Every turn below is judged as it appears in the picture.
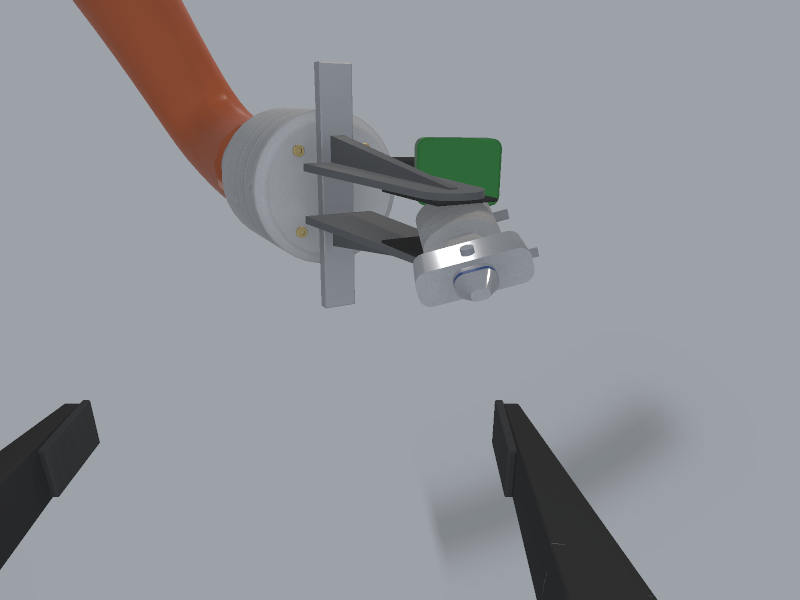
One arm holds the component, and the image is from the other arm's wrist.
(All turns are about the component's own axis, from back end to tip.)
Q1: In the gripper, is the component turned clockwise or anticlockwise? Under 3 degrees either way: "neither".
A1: Anticlockwise
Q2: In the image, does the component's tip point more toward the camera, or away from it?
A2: Toward
